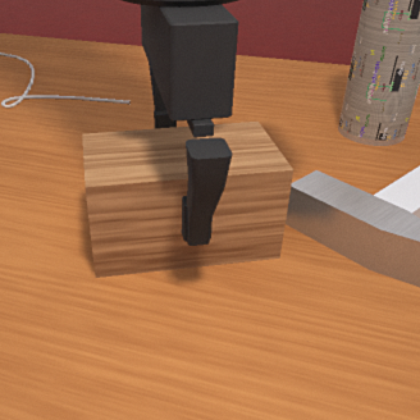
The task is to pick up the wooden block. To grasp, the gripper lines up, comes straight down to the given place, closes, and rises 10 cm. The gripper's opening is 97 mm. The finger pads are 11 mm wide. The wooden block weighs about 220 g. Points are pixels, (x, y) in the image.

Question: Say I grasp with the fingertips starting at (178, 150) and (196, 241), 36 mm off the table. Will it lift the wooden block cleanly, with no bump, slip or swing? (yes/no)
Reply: yes
